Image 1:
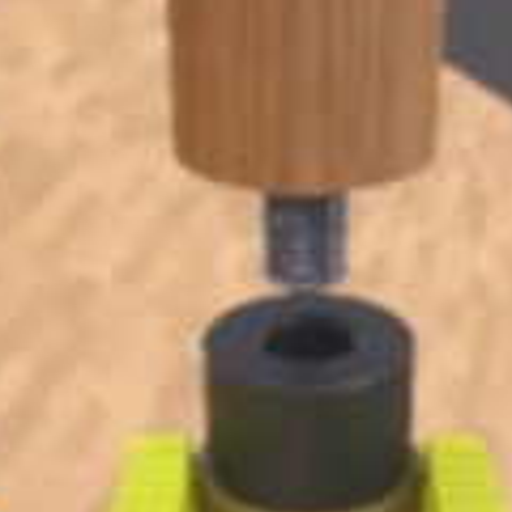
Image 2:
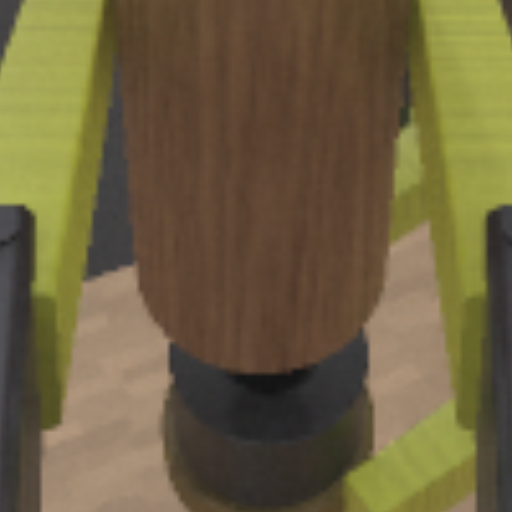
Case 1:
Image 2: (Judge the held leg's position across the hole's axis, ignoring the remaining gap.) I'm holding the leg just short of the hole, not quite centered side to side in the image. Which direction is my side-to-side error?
Leftward.

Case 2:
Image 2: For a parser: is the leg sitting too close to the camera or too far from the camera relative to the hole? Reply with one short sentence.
It is too close to the camera.

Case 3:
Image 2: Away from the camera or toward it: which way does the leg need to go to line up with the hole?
away

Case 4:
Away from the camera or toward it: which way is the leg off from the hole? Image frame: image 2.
toward
